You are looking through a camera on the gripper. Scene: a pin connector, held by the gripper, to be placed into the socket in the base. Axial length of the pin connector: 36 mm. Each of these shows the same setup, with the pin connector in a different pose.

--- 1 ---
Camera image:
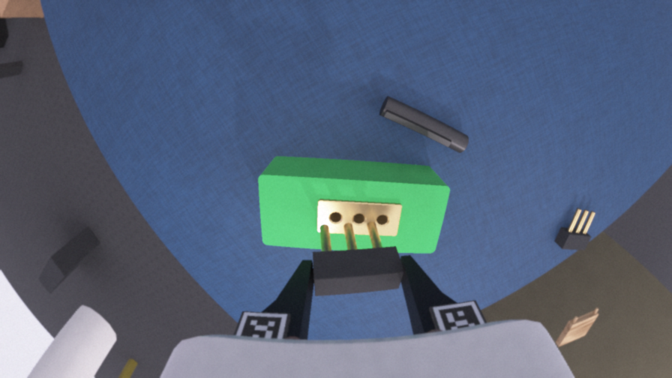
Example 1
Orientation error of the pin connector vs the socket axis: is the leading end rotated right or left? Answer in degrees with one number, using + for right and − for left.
-5

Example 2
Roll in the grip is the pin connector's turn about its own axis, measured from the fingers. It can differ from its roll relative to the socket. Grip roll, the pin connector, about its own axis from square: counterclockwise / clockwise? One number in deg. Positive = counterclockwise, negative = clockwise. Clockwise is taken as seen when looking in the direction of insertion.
-5

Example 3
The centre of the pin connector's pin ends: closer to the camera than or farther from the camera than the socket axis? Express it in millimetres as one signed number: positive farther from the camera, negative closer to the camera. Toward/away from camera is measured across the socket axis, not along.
2.2

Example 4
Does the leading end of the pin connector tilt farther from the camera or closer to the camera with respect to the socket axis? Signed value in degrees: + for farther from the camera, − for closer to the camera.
-14
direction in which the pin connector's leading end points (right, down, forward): [-0.10, -0.59, 0.80]

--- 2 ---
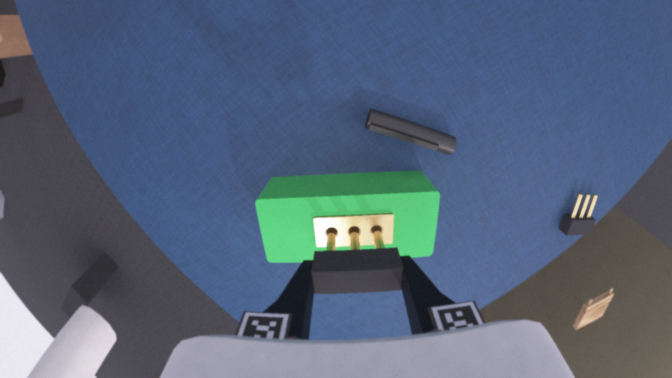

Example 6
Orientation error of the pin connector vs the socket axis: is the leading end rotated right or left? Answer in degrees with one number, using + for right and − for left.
0

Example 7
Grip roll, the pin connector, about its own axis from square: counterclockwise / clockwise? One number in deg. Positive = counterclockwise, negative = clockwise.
0

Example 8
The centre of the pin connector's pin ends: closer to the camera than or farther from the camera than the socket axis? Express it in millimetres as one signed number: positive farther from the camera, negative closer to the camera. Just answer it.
0.0

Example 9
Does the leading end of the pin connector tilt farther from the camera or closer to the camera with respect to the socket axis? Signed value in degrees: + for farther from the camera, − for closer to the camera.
0
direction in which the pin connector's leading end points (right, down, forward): [0.02, -0.38, 0.92]
